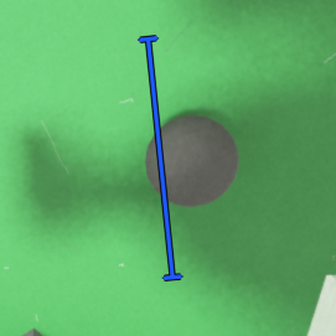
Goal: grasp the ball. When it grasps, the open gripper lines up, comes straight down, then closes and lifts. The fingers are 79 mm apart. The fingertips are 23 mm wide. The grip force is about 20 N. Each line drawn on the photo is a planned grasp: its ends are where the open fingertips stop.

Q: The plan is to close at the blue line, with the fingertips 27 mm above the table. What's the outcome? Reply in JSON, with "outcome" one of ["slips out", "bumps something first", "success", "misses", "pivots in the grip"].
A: {"outcome": "slips out"}
